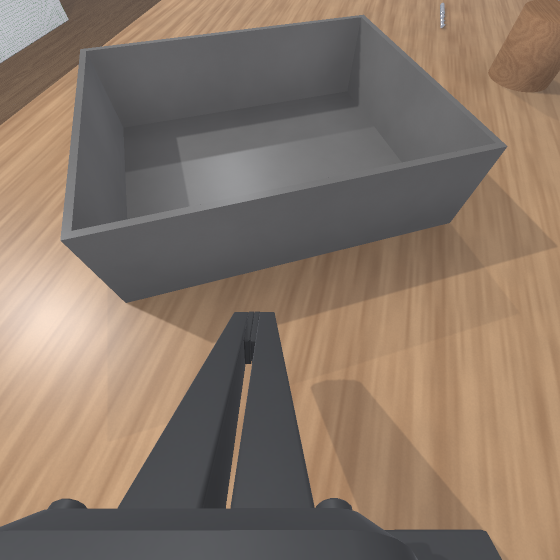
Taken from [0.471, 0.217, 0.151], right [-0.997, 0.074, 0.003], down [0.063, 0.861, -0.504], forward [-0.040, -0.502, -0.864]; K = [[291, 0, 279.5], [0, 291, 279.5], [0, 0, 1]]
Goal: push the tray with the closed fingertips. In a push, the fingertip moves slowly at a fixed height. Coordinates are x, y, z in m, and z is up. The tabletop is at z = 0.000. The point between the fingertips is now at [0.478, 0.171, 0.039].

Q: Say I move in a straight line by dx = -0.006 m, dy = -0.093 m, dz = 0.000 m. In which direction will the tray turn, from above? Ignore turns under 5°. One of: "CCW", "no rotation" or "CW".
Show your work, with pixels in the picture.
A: The push goes from [254, 322] to [261, 170].
In the picture, it goes mostly up.
The center of mass is at [264, 148]. Projected to the push's height, it's at [263, 121].
The push's line passes through the center of mass.
Pushing up, through the center of mass, slides it with almost no turn.
Answer: no rotation

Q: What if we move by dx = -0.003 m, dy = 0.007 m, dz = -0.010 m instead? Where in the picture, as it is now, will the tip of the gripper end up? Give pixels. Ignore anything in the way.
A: [264, 346]

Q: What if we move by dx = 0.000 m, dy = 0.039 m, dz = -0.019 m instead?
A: [261, 431]

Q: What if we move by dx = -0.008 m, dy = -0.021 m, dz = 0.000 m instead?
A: [270, 276]
